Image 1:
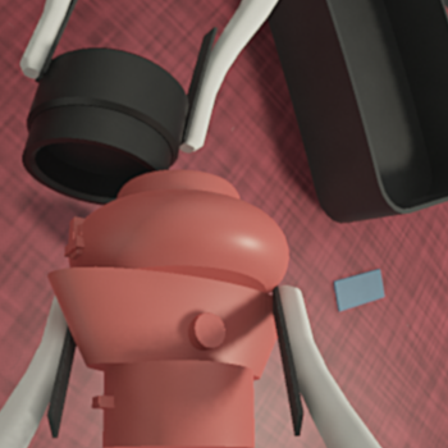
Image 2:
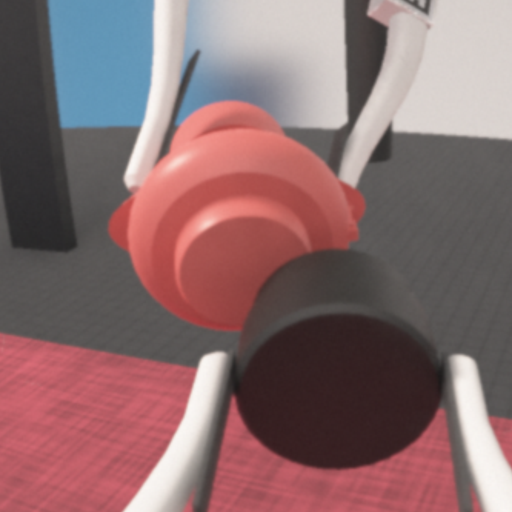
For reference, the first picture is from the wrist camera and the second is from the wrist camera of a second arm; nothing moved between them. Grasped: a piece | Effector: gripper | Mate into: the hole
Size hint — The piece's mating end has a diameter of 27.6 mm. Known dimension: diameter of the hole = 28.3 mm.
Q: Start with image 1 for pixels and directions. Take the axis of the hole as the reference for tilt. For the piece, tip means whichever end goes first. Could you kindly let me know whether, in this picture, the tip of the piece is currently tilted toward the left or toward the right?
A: The tip is tilted toward the left.

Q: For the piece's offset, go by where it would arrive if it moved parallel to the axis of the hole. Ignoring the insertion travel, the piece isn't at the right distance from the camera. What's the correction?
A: Move it farther from the camera.

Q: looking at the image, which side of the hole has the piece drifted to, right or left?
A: right

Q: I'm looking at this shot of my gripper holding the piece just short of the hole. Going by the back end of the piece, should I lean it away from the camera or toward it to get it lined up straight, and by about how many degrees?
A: Away from the camera, 2°

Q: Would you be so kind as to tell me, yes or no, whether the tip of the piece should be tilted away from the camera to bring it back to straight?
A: No

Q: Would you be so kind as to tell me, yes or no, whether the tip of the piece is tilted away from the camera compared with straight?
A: Yes
